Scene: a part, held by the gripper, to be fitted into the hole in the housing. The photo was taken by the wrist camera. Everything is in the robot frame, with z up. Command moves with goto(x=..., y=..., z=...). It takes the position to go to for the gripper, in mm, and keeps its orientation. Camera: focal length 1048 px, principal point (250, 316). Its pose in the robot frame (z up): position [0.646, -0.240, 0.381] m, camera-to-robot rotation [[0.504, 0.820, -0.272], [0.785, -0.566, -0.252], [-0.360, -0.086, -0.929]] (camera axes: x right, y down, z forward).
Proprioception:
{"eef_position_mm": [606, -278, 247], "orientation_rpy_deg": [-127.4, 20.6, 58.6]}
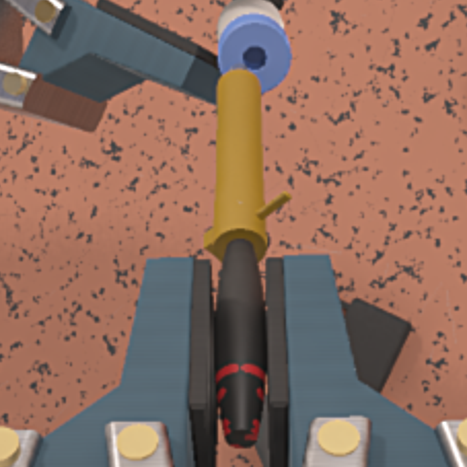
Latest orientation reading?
[-127.4, 20.6, 58.6]
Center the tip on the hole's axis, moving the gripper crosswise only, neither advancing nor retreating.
goto(x=607, y=-275, z=247)
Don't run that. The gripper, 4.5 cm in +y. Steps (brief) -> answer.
Now at [606, -278, 247]
Move by [0, 45, 0]
x: 606 + 0 = 606
y: -278 + 45 = -233
z: 247 + 0 = 247
Answer: goto(x=606, y=-233, z=247)
